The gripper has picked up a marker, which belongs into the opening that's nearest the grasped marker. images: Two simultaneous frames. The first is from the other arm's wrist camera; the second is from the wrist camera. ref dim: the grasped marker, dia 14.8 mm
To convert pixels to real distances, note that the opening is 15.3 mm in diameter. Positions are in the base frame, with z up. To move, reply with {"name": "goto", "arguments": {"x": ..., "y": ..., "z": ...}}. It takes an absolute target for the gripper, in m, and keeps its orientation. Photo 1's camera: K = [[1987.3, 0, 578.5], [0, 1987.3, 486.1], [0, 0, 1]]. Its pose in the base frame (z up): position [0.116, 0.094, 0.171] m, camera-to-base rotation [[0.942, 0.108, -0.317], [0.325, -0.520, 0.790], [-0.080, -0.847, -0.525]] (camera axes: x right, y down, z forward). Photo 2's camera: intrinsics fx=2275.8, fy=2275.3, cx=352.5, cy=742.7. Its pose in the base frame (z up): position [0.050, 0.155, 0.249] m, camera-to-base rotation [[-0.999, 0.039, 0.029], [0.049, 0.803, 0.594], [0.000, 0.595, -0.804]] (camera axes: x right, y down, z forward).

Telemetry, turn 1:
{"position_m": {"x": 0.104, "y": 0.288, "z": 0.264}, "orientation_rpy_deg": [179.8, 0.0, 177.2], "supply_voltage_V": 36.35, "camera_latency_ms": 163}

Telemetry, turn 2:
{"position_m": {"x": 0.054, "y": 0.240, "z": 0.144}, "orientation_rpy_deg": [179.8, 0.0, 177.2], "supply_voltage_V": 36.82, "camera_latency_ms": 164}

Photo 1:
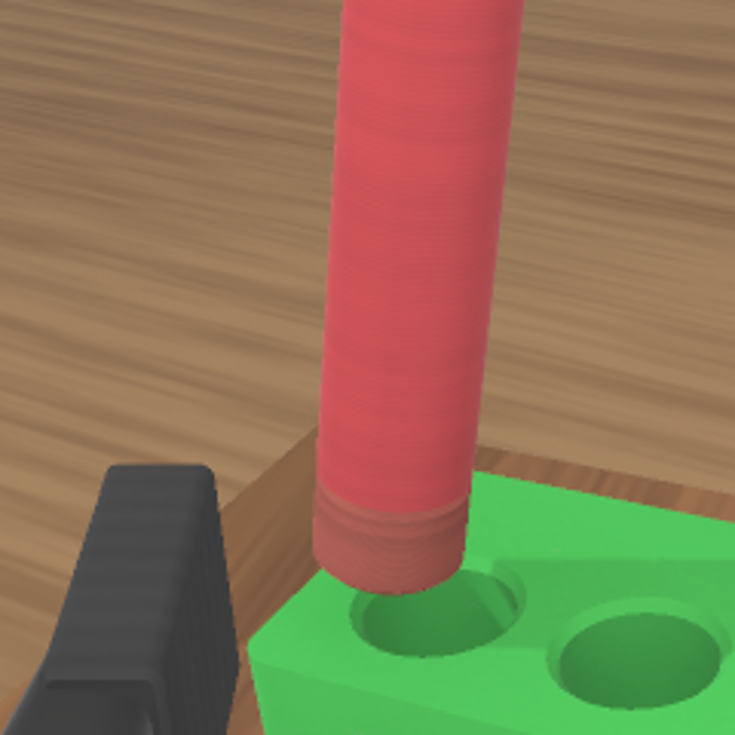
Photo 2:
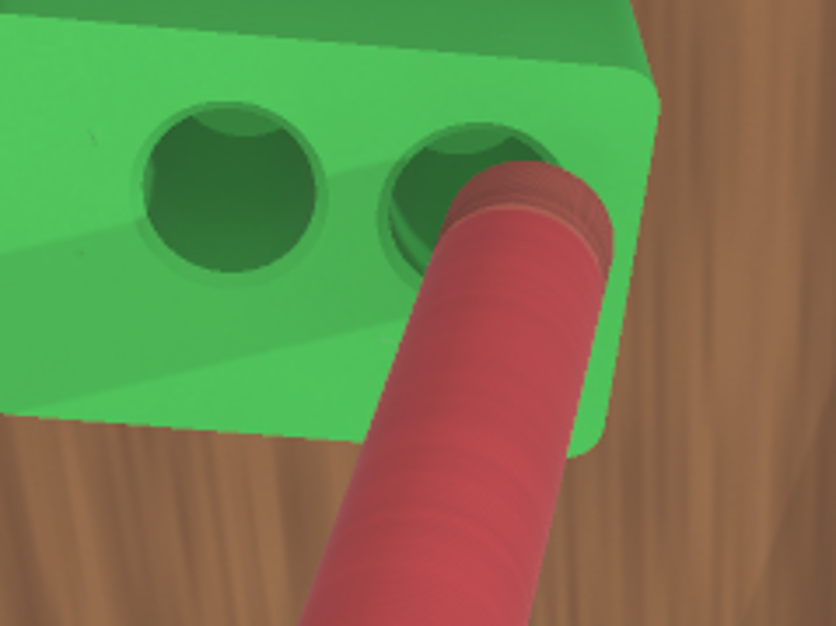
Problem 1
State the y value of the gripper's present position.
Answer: 0.240
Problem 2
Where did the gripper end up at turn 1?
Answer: {"x": 0.104, "y": 0.288, "z": 0.264}
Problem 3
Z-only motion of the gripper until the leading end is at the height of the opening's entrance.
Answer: {"name": "goto", "arguments": {"x": 0.054, "y": 0.240, "z": 0.139}}
